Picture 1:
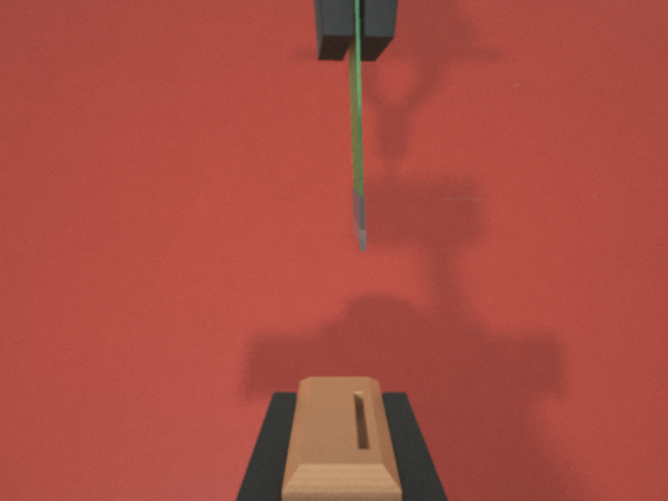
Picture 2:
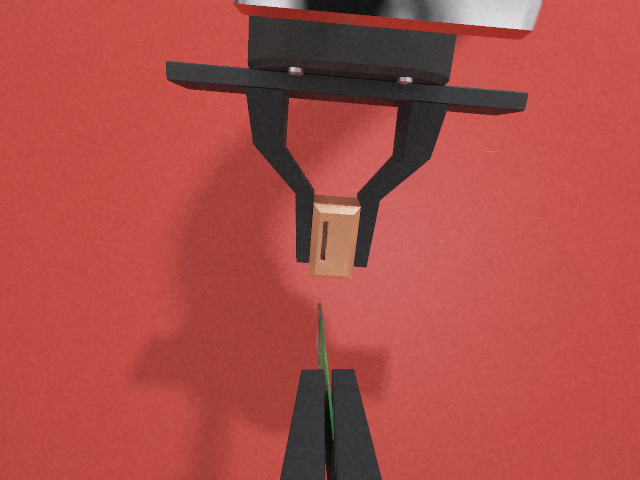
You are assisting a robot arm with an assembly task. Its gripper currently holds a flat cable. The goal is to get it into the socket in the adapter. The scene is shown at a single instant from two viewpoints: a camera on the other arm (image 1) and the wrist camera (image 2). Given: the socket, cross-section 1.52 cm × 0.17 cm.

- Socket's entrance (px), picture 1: (361, 416)
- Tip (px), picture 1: (359, 241)
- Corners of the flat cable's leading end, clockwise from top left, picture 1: (353, 232), (357, 232), (365, 251), (361, 251)
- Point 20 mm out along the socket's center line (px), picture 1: (362, 307)
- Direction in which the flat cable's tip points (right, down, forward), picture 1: [0.05, 0.96, 0.28]
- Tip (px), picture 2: (318, 324)
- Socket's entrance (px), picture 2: (324, 241)
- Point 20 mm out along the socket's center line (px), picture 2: (324, 264)
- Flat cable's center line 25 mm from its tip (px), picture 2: (323, 375)
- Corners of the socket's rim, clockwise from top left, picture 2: (323, 221), (328, 221), (324, 261), (320, 260)
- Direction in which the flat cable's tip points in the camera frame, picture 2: [-0.05, -0.27, 0.96]
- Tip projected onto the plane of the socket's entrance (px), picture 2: (319, 282)
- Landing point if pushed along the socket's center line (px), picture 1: (357, 368)
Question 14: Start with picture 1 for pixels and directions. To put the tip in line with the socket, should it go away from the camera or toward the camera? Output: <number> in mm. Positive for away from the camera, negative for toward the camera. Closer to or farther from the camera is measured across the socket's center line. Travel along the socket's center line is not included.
-17
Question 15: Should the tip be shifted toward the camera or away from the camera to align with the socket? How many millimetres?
17 mm toward
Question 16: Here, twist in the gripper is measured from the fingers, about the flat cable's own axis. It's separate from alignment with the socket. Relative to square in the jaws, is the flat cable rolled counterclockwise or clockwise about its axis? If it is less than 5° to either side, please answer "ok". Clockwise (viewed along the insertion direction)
ok
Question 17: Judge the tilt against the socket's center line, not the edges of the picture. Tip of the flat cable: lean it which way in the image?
Left
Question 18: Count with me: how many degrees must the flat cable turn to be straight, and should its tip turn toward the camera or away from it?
5 degrees, toward the camera.
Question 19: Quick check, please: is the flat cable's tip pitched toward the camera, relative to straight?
No
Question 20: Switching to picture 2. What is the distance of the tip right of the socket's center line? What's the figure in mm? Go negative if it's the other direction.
-2
